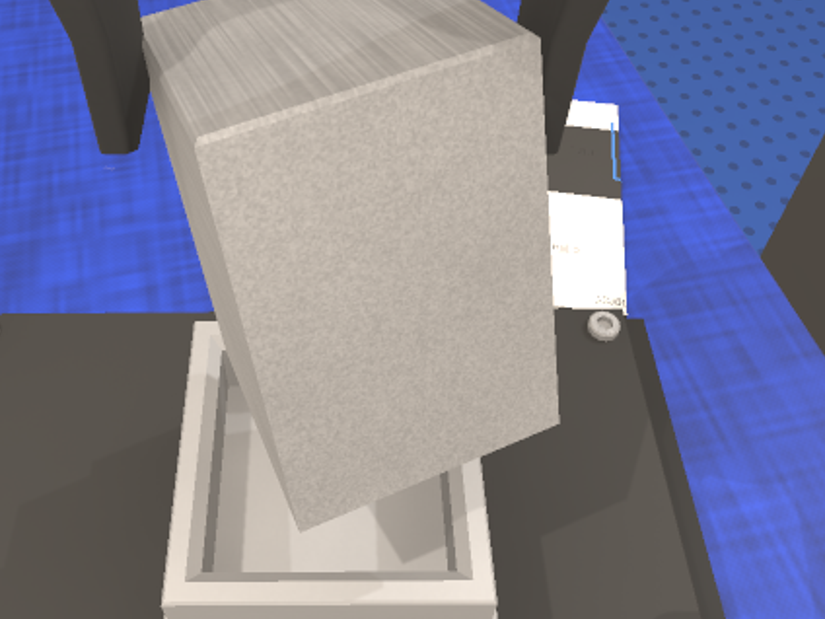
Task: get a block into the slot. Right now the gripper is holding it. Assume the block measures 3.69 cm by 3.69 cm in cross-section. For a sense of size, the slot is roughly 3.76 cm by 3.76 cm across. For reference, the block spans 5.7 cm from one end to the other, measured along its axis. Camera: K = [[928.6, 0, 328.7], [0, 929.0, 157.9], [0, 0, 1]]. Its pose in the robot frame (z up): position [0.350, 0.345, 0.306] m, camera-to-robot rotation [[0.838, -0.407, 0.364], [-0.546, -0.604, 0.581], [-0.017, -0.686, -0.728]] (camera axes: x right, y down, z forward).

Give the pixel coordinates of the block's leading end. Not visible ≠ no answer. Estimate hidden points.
[379, 387]
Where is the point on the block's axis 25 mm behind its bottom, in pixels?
[354, 250]
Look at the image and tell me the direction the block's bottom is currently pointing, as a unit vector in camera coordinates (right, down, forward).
[0.16, 0.85, 0.51]
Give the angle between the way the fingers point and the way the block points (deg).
18
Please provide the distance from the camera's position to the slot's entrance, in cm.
15.5 cm
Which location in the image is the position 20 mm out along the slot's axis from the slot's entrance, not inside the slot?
[326, 381]
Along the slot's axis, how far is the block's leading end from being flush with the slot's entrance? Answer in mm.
18 mm
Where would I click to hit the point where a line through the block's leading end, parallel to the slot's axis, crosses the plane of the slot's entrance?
[376, 444]
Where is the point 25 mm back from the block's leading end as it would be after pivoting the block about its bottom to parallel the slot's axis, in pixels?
[383, 287]
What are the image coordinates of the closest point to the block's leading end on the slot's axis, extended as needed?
[326, 388]
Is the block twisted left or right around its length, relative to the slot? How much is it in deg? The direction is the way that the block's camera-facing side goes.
21° right
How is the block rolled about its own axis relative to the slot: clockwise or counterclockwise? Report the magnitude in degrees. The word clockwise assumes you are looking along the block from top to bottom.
21° counterclockwise
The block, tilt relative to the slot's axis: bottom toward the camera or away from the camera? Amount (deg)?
16° toward
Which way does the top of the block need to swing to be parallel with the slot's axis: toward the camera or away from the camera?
toward
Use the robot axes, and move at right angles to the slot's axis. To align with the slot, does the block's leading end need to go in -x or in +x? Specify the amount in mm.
6 mm -x
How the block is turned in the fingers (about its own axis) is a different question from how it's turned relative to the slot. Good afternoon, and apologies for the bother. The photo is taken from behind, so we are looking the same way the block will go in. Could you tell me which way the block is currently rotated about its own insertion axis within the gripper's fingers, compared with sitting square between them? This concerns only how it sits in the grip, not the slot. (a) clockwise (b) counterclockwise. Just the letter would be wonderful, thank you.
b
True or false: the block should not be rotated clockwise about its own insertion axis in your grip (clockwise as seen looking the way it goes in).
False
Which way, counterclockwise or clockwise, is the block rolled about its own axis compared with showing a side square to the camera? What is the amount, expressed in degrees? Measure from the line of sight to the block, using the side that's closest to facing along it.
15° counterclockwise
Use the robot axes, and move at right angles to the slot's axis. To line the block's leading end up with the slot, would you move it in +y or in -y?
+y
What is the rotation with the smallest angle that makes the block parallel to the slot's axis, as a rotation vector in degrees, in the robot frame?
[18, -1, 0]
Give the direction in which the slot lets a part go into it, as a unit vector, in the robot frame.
[0.00, 0.00, -1.00]
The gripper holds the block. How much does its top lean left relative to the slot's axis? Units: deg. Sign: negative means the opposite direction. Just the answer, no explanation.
9
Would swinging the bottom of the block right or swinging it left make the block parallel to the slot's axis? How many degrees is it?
9° left
